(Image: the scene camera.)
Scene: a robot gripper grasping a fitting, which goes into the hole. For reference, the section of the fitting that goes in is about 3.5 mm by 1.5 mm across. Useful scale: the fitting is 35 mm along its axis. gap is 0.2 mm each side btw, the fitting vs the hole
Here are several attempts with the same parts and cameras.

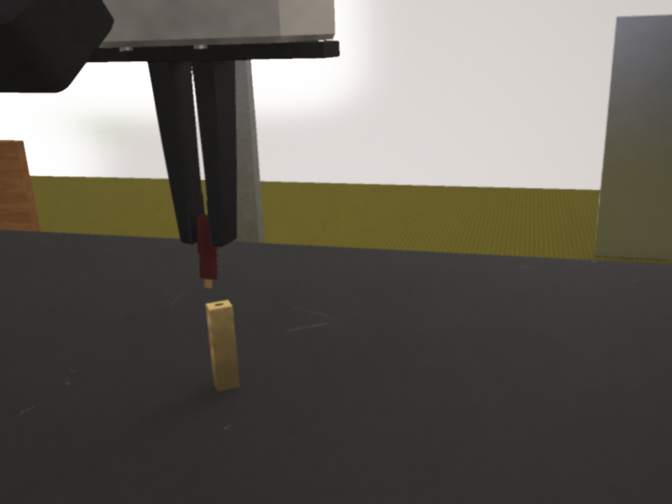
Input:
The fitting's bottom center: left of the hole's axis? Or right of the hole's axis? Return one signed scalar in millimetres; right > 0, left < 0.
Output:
-4
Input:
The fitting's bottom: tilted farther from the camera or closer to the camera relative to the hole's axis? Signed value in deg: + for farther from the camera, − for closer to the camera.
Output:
+12.6
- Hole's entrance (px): [219, 304]

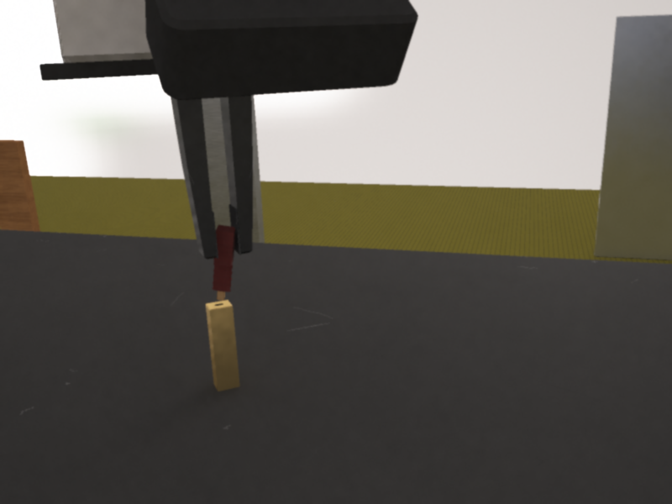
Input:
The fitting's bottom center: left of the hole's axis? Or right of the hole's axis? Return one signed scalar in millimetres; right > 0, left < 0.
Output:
+1
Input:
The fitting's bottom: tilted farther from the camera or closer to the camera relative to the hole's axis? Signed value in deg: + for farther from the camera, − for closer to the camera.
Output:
+10.1
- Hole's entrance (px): [219, 304]

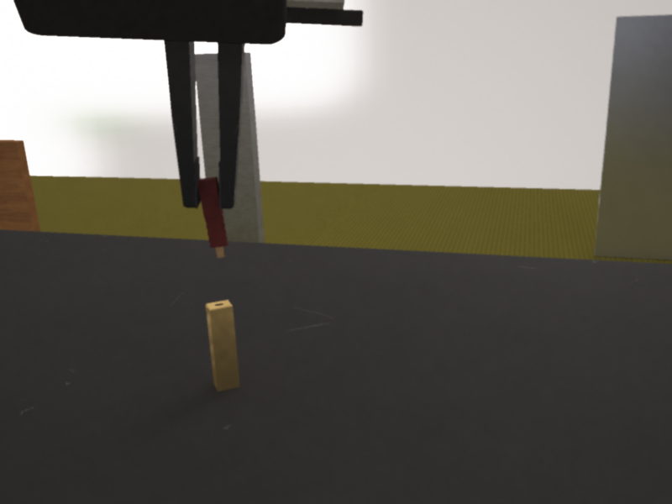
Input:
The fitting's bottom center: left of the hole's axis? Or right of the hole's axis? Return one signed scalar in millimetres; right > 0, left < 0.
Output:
+3
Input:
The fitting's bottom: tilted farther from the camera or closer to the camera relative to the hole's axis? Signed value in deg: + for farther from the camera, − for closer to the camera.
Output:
-2.7
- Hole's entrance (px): [219, 304]

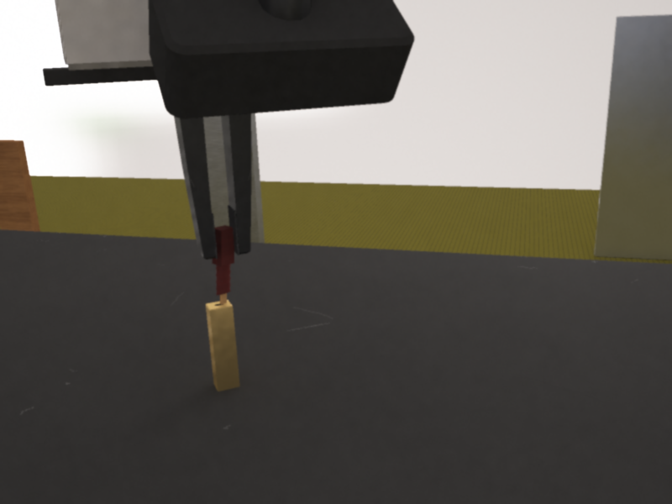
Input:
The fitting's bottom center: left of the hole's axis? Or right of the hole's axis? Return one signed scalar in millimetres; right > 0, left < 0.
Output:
+2
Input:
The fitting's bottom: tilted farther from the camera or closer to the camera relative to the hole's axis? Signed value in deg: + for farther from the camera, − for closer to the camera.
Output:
-0.9
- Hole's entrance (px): [219, 304]

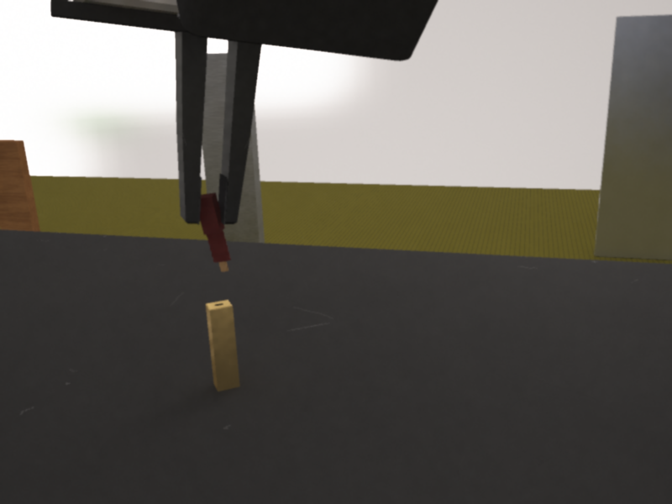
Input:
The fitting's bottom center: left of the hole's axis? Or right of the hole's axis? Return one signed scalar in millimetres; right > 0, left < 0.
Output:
+4
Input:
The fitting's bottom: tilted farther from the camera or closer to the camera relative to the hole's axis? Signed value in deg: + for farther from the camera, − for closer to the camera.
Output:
+1.7
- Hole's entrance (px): [219, 304]

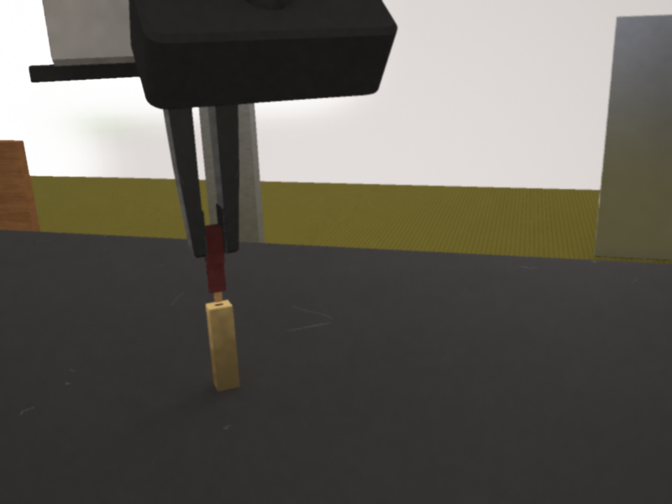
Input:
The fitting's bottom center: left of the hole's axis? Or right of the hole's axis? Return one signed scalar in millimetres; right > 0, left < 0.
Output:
0
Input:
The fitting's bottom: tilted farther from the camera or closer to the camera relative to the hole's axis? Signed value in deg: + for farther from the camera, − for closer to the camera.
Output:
0.0
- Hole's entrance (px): [219, 304]

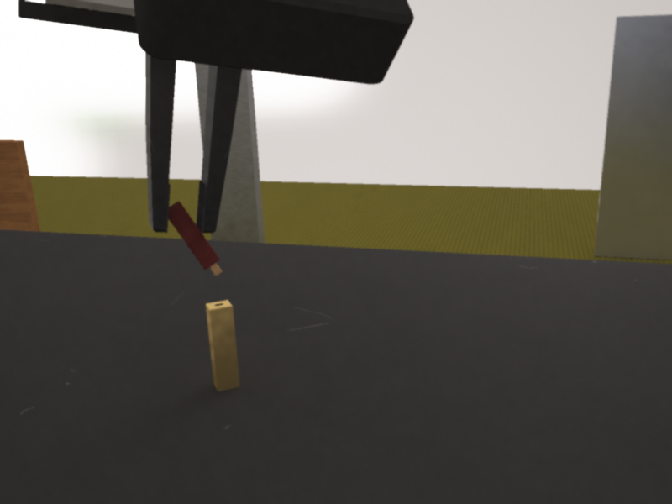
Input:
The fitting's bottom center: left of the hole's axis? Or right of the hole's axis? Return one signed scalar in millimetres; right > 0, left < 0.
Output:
+1
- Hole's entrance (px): [219, 304]
